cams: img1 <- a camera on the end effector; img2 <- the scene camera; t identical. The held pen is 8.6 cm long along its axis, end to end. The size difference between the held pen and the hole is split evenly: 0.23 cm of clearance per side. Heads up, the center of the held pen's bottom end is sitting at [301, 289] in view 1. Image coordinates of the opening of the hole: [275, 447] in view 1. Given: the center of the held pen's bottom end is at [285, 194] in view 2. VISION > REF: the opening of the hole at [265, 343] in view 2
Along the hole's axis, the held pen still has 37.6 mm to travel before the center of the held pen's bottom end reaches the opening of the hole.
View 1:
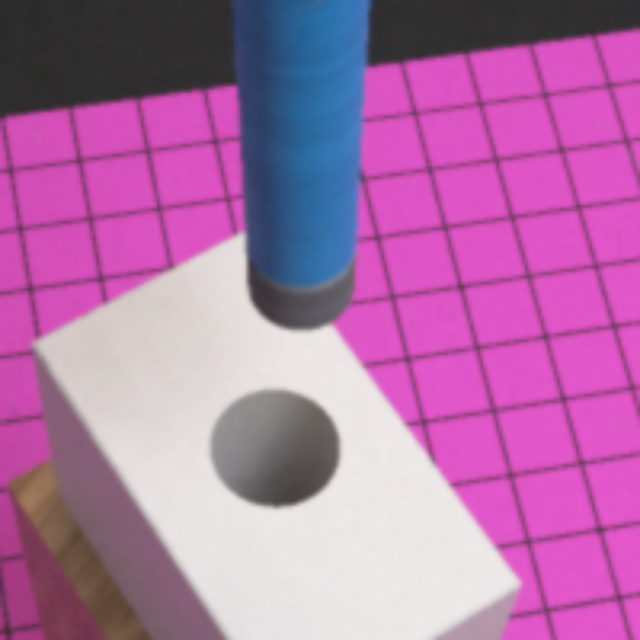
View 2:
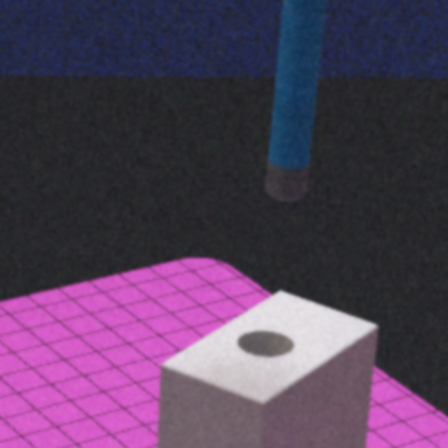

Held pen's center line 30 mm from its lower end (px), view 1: [300, 83]
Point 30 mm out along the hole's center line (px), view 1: [284, 304]
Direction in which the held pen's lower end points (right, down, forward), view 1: [-0.01, 0.39, 0.92]
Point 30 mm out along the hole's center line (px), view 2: [273, 228]
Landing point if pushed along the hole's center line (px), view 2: [274, 339]
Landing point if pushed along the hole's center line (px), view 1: [286, 472]

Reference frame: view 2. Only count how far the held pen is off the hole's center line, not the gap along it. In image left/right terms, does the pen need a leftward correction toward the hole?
Yes

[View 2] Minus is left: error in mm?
2.1 mm

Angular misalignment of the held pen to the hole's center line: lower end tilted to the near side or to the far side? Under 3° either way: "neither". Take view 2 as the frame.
neither

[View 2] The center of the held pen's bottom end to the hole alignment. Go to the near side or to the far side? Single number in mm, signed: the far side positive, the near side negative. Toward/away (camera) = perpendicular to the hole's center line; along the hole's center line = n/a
-2.3

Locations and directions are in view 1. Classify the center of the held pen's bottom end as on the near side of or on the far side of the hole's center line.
Near side

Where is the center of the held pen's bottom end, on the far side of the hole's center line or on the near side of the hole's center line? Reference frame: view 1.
Near side

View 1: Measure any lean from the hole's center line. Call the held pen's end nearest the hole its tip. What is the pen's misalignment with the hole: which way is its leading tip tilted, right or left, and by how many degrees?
Right, 2 degrees

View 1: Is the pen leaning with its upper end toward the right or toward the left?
Its upper end is leaning toward the left.
